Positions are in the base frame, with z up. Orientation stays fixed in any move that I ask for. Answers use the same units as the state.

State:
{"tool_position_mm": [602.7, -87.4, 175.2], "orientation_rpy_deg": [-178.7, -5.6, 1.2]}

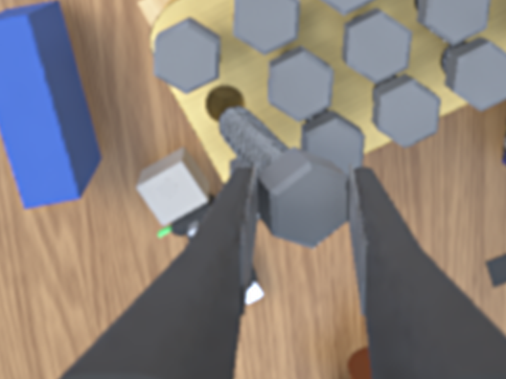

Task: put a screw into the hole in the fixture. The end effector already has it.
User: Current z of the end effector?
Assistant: 175.2
